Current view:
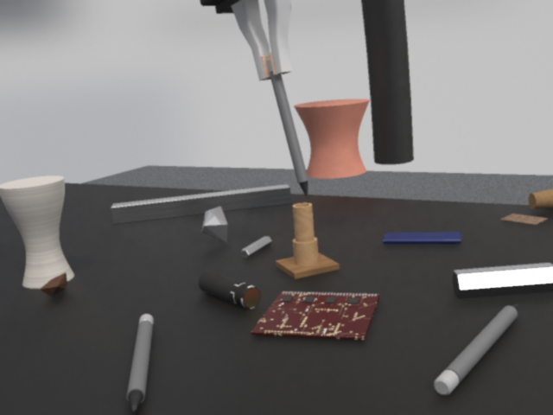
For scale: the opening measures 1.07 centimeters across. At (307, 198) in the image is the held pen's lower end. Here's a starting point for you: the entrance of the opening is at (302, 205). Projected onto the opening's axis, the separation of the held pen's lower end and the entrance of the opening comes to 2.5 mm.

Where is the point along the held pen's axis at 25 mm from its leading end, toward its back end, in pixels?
(299, 165)
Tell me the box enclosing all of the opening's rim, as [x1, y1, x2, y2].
[294, 203, 309, 207]
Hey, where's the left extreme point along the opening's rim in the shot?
(294, 205)
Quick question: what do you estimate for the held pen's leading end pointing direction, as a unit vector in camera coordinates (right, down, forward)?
[0.25, 0.97, 0.01]
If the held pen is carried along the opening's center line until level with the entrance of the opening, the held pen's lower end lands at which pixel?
(307, 202)
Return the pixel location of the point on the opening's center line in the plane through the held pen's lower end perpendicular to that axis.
(302, 201)
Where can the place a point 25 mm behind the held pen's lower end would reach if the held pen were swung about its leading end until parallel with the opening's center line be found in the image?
(305, 165)
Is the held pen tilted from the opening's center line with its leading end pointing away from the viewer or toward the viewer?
toward
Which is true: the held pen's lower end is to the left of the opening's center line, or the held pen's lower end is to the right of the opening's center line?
right
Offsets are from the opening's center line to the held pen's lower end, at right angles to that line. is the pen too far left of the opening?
no
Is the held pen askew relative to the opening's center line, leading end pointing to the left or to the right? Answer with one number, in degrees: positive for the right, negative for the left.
10
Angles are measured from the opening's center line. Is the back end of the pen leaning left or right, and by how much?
Left, 10°
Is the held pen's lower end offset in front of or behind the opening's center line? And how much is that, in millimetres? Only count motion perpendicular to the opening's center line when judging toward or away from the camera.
Unclear from this view: somewhere between 1.0 mm in front and 13.0 mm behind. I'd look again from closer, or from another side.
